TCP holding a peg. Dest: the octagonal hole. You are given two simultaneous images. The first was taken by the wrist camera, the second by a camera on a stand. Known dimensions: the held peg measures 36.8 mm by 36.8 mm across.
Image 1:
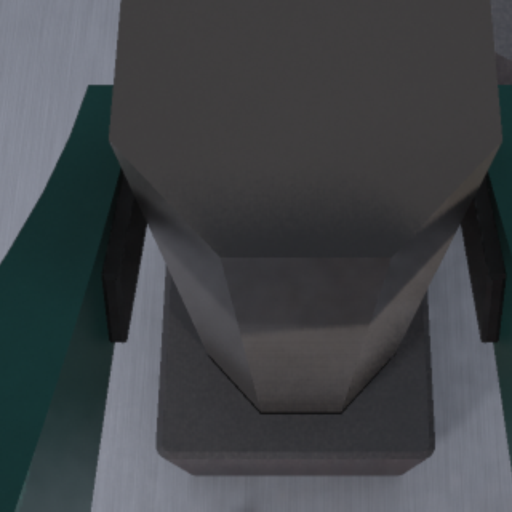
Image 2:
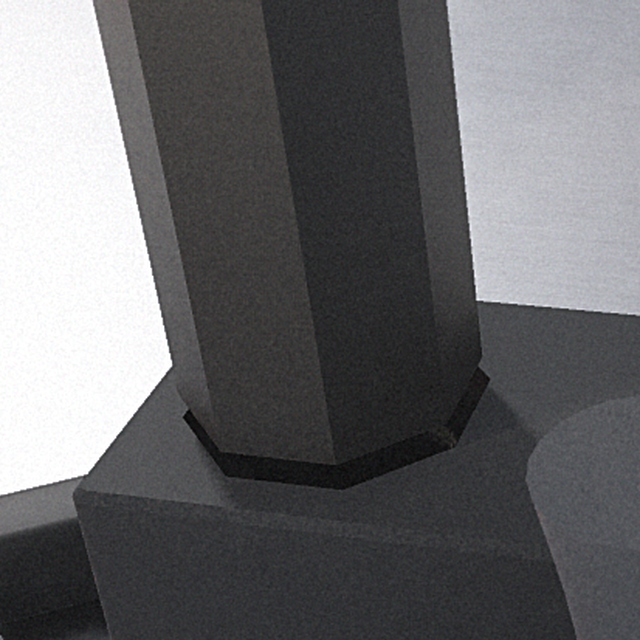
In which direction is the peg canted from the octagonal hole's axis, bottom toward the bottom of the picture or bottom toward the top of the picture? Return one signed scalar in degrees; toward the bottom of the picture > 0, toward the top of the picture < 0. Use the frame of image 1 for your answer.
0

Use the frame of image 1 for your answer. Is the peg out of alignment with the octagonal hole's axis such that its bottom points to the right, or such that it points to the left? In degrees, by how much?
0°

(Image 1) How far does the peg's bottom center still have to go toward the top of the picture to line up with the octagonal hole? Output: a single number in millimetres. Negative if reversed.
0.4
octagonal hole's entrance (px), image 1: (301, 313)
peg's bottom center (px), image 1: (301, 312)
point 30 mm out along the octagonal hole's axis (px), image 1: (300, 283)
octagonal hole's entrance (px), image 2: (338, 397)
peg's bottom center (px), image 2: (331, 375)
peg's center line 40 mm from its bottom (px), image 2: (287, 98)
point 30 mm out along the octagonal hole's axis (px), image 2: (306, 198)
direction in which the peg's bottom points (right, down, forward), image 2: [0.04, 0.82, 0.57]
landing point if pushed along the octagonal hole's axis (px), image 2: (335, 397)
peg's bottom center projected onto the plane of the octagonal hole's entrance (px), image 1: (301, 315)
